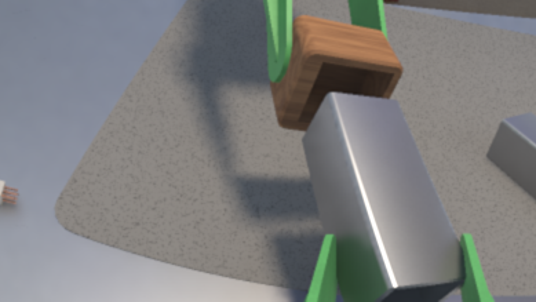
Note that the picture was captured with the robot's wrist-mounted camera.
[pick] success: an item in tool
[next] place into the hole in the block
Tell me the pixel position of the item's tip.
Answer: (349, 122)

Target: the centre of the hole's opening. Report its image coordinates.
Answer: (345, 98)

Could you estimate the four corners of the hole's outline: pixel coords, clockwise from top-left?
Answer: (322, 61), (394, 73), (366, 129), (297, 121)

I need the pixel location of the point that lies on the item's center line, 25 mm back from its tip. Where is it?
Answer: (366, 175)

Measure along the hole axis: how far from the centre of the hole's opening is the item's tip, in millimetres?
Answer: 10.8 mm

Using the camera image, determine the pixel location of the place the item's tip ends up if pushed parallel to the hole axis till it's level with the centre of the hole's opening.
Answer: (342, 104)

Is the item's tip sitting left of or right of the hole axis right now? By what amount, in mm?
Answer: 2.1 mm left

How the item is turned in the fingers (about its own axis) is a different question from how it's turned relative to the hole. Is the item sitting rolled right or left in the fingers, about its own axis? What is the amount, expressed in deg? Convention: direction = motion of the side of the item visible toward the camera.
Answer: 28° right

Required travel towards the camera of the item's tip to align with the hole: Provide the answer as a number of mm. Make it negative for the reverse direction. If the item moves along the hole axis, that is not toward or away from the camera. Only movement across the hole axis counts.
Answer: 2.5

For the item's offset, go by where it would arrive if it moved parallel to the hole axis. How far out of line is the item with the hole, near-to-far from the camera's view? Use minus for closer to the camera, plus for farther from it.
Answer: +2.5 mm

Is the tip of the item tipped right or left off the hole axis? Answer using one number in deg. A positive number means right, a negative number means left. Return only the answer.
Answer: 3

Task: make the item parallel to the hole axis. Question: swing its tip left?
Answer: Yes

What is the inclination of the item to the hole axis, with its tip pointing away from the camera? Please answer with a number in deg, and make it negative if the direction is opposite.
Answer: -6

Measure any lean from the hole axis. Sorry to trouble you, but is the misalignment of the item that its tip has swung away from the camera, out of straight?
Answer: No
